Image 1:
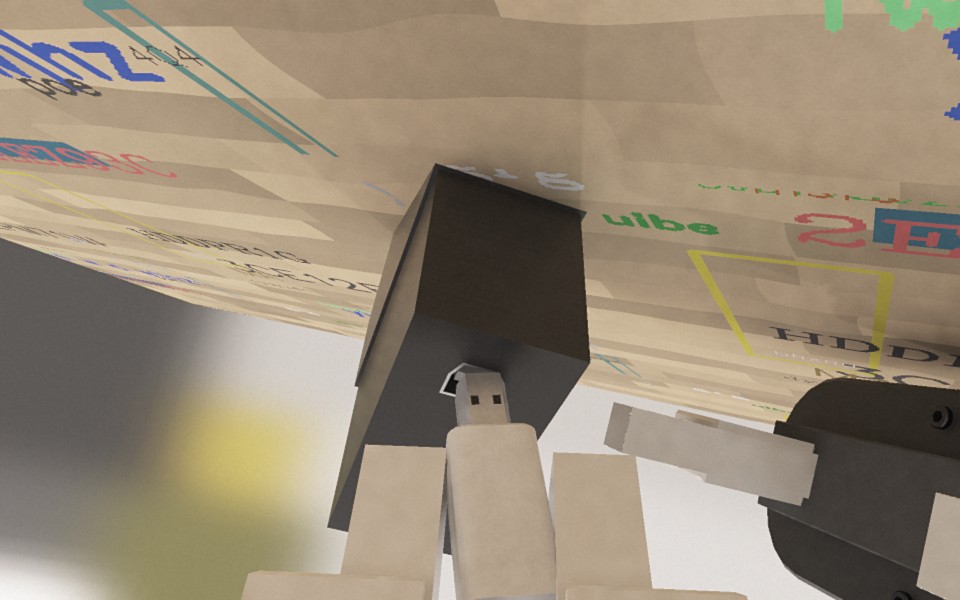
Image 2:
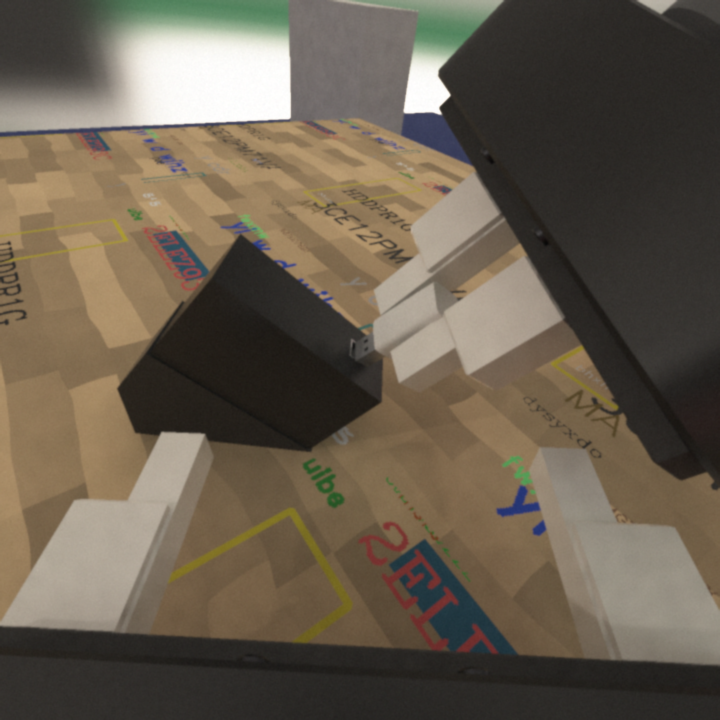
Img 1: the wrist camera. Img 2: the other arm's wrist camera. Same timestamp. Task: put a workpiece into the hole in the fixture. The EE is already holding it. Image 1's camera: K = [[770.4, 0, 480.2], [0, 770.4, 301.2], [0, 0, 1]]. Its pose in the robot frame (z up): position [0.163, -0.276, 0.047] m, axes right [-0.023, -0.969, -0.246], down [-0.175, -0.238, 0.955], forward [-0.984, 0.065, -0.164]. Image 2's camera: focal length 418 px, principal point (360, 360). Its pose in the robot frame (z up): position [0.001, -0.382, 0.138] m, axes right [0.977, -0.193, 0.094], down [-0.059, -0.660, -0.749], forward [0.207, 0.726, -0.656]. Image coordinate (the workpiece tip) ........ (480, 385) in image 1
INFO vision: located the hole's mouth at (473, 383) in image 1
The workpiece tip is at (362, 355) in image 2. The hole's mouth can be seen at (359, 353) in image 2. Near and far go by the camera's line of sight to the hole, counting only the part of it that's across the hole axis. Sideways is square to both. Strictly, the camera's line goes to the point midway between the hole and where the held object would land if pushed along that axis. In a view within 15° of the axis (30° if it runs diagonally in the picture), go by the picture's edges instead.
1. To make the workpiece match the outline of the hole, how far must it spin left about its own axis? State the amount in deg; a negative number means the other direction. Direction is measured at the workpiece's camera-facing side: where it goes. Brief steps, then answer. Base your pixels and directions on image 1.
Across its tip, its midline runs from (456, 386) to (503, 385)
Matched to the hole, that would run from (457, 382) to (502, 388)
So it's rolled about 14° left
So: -14
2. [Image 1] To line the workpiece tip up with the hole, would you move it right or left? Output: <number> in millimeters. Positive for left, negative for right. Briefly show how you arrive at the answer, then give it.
Tip at (480, 385), hole at (473, 383)
Gap along the axis ≈ 0.9 mm
Pushed straight in, it lands at (480, 381)
Its miss has a component of 6.6 px right
Scale that way ≈ 5.95 px/mm
Offset = 6.6 / 5.95 = 1.1 mm
So: 1.1
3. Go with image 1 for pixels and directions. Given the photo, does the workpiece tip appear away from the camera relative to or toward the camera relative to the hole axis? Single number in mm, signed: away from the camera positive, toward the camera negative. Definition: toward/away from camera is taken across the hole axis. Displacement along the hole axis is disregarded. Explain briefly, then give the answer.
Image 1: tip at (480, 385), hole at (473, 383)
Image 2: tip at (362, 355), hole at (359, 353)
Let g be the gap along the axis, d the offset away from image 1's camera, and s the offset to the right in image 1
s ≈ 1.1 mm
In image 1 it looks 0.2 mm out along the axis: 0.76 g + 0.65 d = 0.2
In image 2 it looks 0.6 mm out along the axis: 0.87 g - 0.35 d - 0.36 s = 0.6
Solving: g = 0.9 mm, d = -0.7 mm
So: -0.7
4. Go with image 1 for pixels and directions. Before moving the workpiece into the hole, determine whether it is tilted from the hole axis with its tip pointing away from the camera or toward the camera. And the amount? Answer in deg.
Toward, 2 degrees
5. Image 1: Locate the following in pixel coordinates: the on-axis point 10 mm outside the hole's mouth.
(469, 431)
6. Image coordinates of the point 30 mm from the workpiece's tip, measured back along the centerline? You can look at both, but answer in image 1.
(503, 554)
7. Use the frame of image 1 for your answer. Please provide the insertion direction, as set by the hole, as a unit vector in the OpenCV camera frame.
[0.05, -0.68, 0.73]
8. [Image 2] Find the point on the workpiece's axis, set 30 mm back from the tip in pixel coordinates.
(426, 317)
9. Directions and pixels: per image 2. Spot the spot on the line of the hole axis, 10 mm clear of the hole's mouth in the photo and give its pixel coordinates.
(378, 338)
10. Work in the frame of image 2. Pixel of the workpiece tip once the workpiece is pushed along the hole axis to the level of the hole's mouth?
(360, 356)
